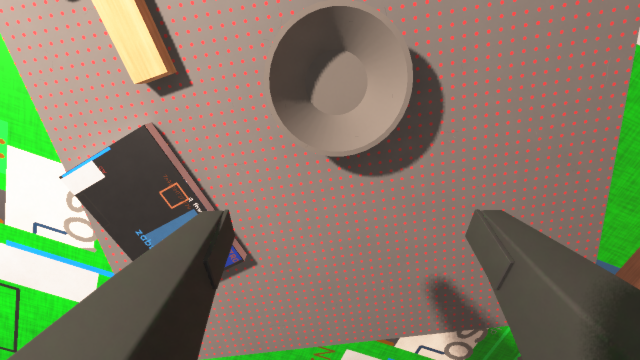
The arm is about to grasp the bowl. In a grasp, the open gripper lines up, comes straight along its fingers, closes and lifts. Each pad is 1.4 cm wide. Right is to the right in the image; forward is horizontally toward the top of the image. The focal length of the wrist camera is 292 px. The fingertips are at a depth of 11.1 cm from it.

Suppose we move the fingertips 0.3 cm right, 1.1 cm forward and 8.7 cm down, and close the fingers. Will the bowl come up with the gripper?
No.

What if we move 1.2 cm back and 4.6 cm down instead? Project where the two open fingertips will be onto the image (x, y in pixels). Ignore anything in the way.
[259, 202] and [425, 201]

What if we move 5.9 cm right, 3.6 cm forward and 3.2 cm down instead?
[379, 115] and [584, 114]

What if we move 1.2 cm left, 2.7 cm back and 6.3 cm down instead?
[246, 213] and [393, 213]

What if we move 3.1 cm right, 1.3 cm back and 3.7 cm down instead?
[315, 211] and [491, 210]

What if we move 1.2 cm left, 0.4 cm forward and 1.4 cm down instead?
[211, 199] and [425, 199]

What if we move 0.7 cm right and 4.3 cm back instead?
[258, 311] and [468, 312]

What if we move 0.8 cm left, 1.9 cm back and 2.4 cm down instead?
[235, 234] and [422, 234]
